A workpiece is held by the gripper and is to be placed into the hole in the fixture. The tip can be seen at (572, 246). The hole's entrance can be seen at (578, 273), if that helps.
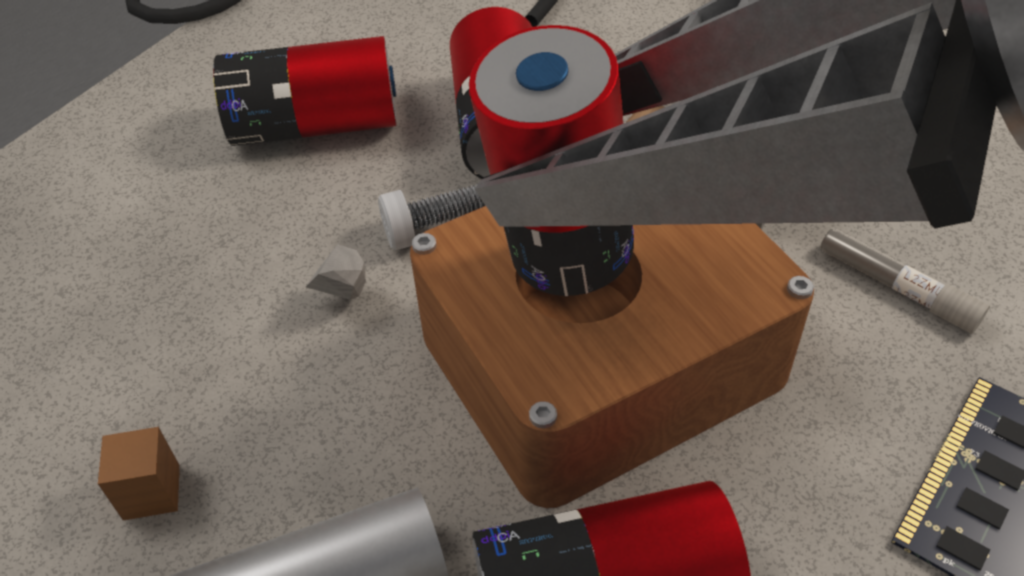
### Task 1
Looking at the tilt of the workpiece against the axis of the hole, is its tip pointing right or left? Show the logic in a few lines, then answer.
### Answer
Tip at (572, 246)
50 mm back along its center line: (548, 110)
If it were straight, that would be at (574, 97)
The difference has a component of 25.8 px left
At about 4.39 px/mm, that's 25.8 / 4.39 = 5.9 mm
Its back end leans asin(5.9 / 50) = 7° that way, so its tip points right
Answer: Right
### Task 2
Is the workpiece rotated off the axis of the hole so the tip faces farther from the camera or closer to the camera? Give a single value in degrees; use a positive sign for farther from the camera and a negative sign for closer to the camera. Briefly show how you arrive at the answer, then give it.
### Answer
Tip at (572, 246)
50 mm back along its center line: (548, 110)
If it were straight, that would be at (574, 97)
The difference has a component of 10.8 px closer to the camera
At about 2.83 px/mm, that's 10.8 / 2.83 = 3.8 mm
Its back end leans asin(3.8 / 50) = 4° that way, so its tip points farther from the camera
Answer: 4
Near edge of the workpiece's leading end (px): (571, 296)
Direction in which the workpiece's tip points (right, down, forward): [0.15, 0.59, 0.80]
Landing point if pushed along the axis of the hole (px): (571, 275)
